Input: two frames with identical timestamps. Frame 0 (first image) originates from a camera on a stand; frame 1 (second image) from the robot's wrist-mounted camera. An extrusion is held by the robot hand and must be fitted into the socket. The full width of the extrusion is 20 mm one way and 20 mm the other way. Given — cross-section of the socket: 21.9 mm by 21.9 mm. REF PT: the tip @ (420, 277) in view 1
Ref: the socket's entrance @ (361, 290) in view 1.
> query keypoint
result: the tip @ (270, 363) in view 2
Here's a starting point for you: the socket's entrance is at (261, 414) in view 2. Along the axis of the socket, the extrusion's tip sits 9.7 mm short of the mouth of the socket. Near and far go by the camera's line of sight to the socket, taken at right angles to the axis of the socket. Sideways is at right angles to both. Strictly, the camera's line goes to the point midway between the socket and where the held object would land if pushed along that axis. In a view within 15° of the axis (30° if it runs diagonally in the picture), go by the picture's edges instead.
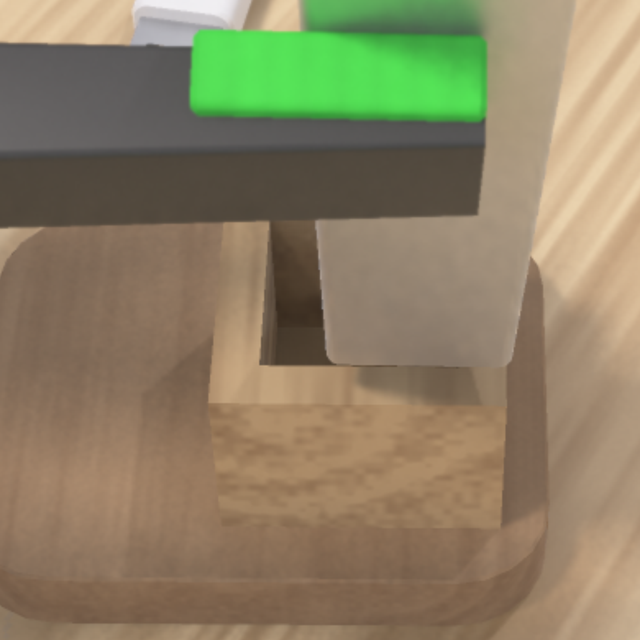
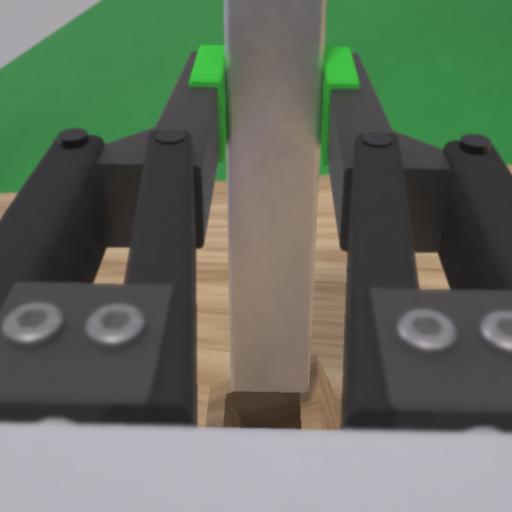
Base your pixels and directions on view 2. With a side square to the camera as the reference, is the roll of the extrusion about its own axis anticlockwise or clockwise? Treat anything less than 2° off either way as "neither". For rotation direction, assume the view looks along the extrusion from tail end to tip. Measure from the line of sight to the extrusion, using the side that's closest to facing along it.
neither

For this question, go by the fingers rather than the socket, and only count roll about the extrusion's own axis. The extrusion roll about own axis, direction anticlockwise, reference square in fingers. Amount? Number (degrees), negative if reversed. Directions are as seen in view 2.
0.0

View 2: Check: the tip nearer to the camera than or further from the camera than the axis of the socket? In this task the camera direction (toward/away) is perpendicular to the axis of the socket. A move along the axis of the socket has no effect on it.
further

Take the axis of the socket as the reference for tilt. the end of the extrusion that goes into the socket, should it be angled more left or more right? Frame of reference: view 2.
right

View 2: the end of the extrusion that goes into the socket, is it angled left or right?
left

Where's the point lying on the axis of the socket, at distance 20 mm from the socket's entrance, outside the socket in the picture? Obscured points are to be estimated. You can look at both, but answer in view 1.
(358, 168)

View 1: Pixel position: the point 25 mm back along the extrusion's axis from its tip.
(424, 196)

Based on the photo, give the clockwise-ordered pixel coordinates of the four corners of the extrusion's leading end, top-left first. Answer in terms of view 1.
(330, 188), (513, 192), (512, 367), (325, 364)

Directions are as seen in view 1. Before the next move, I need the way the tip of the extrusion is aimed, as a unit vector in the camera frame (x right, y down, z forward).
[-0.04, 0.30, 0.95]

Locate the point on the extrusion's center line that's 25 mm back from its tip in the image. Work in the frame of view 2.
(271, 287)

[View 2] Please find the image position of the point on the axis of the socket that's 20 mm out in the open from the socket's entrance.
(231, 360)

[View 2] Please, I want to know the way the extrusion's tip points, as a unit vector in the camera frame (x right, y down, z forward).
[-0.01, 0.89, 0.45]

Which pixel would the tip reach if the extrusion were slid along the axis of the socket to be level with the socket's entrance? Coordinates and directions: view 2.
(283, 389)

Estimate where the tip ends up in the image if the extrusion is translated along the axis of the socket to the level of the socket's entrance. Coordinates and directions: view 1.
(420, 333)
